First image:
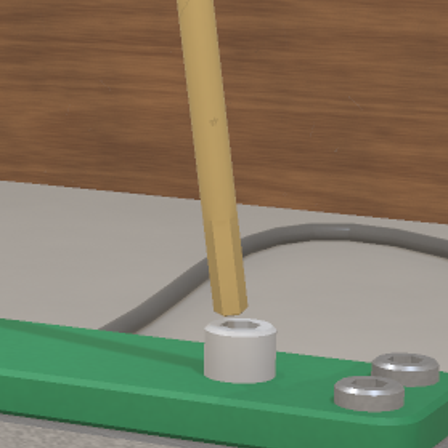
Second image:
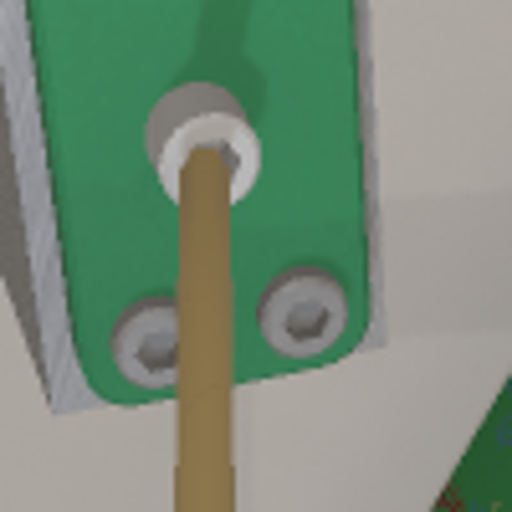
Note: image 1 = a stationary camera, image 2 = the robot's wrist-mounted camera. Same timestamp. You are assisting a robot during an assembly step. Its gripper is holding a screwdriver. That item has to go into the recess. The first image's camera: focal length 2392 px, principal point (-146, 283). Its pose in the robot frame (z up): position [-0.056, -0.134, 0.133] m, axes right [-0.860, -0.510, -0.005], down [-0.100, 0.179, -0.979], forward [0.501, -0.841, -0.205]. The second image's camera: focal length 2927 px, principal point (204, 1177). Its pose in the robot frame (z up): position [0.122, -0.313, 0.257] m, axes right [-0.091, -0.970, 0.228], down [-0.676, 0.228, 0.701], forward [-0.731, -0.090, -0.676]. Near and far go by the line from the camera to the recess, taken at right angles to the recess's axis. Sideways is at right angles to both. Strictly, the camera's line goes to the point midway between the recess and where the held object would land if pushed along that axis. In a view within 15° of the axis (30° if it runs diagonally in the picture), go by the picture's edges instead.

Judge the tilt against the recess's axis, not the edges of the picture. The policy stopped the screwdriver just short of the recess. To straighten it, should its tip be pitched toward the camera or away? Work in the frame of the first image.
Its tip should be pitched toward the camera.
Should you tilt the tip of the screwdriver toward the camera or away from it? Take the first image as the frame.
toward
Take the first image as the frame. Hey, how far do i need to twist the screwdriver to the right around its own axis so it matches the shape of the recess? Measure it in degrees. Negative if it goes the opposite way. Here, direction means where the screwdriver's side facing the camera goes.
6
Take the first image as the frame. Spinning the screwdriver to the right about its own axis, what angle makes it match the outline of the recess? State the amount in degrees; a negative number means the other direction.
6
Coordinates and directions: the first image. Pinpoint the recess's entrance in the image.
(240, 324)
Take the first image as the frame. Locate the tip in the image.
(231, 310)
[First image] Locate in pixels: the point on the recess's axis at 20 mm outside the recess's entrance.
(246, 119)
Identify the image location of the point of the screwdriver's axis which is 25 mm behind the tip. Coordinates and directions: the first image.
(202, 64)
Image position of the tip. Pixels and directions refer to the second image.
(204, 169)
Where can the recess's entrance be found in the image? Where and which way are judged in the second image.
(212, 166)
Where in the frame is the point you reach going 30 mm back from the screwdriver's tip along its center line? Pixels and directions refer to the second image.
(204, 405)
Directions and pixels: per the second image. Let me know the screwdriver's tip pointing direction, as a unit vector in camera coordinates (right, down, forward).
[0.00, -0.70, 0.72]
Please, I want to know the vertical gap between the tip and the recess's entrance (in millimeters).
1.5 mm
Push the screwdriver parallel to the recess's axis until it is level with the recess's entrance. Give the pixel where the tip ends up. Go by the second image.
(199, 158)
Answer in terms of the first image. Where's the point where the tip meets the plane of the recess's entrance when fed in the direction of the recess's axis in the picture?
(230, 325)
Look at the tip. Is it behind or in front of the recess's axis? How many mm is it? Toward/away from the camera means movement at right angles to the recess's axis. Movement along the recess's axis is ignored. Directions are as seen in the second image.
In front, 0.9 mm
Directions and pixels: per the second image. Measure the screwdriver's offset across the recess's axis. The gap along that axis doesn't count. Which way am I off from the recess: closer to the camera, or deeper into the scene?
Closer to the camera.
